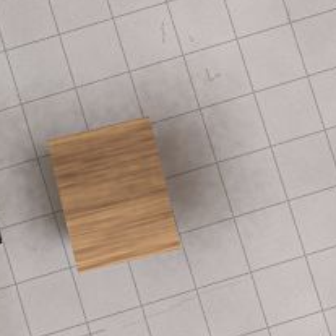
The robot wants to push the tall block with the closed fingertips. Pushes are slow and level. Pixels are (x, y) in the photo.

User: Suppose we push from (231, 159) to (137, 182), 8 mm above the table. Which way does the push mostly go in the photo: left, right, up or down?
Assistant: left

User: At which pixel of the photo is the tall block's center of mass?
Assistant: (113, 190)

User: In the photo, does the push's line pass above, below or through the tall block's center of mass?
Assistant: Through it

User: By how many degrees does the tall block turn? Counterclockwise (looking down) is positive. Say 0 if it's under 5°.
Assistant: 0
